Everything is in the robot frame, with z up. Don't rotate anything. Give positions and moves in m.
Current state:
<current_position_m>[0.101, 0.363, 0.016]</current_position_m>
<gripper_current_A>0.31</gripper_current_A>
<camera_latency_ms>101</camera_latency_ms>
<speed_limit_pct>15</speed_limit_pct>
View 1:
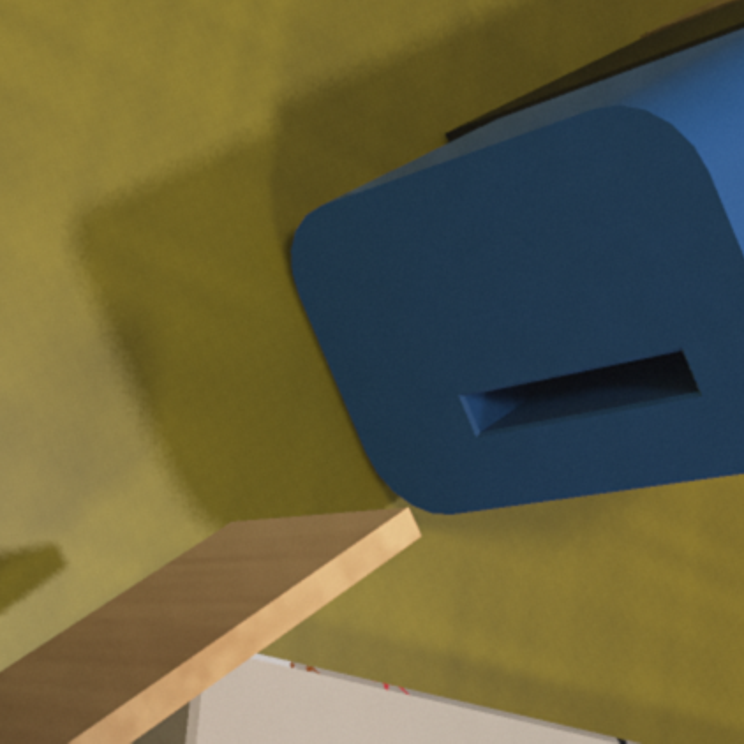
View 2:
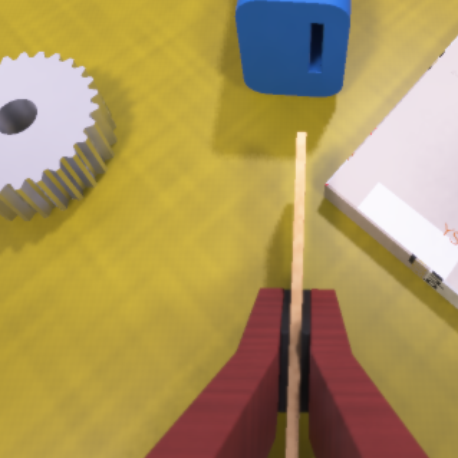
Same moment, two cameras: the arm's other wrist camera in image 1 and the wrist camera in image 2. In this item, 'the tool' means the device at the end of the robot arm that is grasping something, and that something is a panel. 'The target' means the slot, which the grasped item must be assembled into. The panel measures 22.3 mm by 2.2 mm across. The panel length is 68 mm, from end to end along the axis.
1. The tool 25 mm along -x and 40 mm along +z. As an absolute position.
[0.076, 0.363, 0.056]

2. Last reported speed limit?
15%
